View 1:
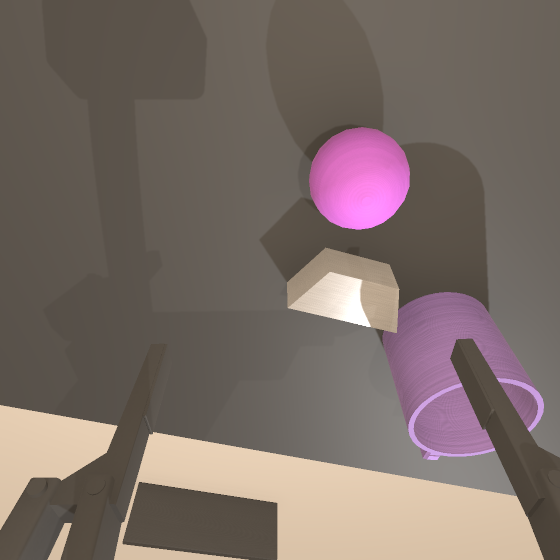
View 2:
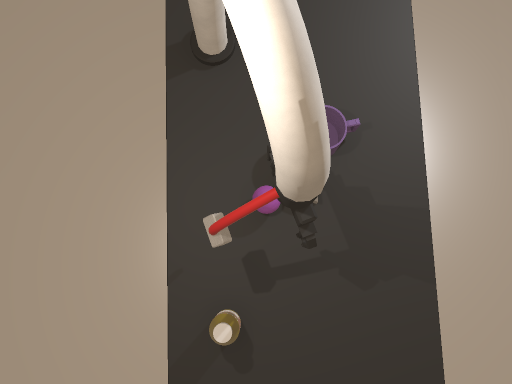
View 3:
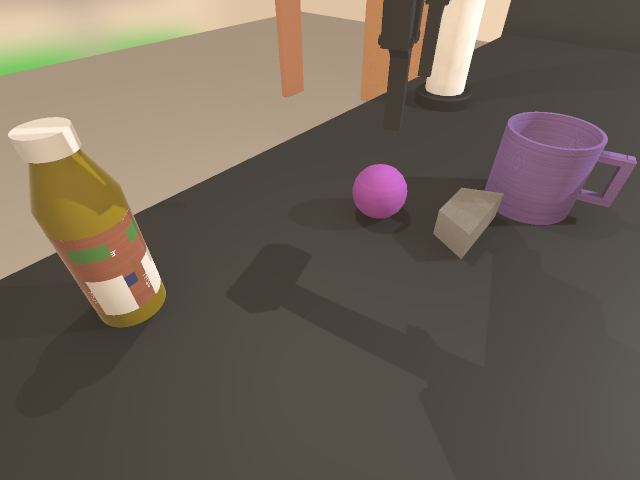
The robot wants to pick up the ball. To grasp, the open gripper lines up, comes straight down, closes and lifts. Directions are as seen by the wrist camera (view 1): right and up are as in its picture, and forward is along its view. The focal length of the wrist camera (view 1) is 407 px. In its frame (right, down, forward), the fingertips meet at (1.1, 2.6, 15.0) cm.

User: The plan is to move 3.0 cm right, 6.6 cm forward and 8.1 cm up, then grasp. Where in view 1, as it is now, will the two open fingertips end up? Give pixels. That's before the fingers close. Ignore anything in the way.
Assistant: (260, 179) and (456, 175)

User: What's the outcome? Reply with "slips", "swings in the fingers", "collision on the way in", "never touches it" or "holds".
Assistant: holds

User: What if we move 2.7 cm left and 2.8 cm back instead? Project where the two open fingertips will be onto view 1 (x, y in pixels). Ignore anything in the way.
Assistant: (55, 370) and (403, 364)

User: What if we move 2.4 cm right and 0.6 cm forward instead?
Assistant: (235, 350) and (508, 346)
